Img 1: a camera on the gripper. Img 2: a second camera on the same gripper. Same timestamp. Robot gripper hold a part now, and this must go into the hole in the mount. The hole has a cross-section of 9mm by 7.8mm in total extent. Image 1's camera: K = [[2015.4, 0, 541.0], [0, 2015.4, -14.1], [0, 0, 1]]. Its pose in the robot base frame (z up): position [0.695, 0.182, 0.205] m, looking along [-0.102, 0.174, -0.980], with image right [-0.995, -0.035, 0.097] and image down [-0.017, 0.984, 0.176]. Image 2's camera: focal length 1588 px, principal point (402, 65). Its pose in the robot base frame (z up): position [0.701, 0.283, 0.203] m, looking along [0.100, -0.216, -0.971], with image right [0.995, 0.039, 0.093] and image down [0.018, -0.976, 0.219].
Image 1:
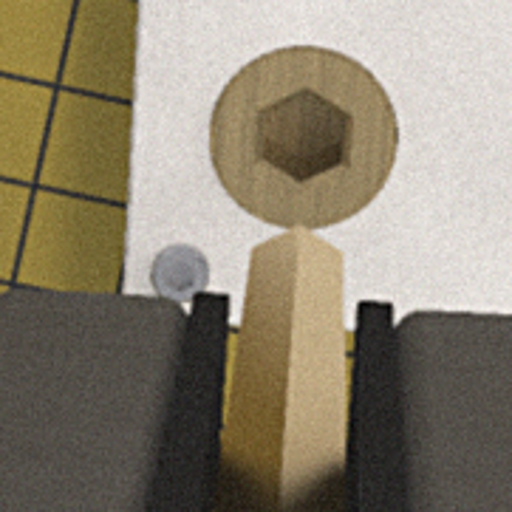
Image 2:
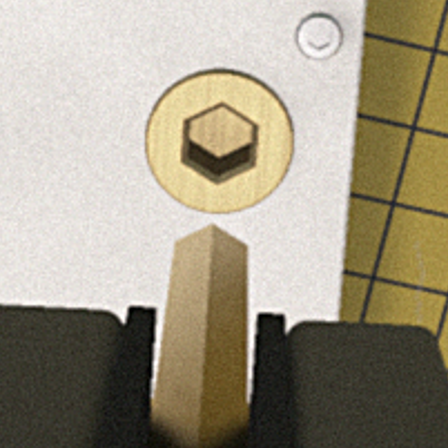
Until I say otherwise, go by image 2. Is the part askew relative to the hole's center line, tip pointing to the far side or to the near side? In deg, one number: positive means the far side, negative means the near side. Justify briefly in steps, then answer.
If it were straight, the part would be seen about 20° from end-on
It's seen about 20° from end-on
Its back end leans 20 - 20 = 0°
So: 0

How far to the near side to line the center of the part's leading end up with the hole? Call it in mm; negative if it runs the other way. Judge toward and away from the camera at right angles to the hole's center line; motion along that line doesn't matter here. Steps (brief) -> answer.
Image 2: tip at (210, 261), hole at (219, 143)
Image 1: tip at (296, 273), hole at (303, 140)
Let g be the gap along the axis, d the offset away from image 2's camera, and s the offset to the right in image 2
s ≈ -0.2 mm
In image 2 it looks 11.4 mm out along the axis: 0.27 g + 0.96 d = 11.4
In image 1 it looks 10.2 mm out along the axis: 0.25 g - 0.97 d = 10.2
Solving: g = 41.5 mm, d = 0.2 mm
So: 0.2
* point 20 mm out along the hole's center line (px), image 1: (299, 198)
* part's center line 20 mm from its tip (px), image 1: (289, 368)
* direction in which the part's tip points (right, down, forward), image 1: [-0.10, -0.18, 0.98]
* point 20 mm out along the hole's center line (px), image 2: (216, 192)
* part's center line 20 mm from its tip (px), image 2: (204, 342)
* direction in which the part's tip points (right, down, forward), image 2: [-0.09, -0.22, 0.97]
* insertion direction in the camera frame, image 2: [-0.09, -0.22, 0.97]
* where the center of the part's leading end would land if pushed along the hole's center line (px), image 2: (218, 145)
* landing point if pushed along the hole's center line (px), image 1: (305, 137)
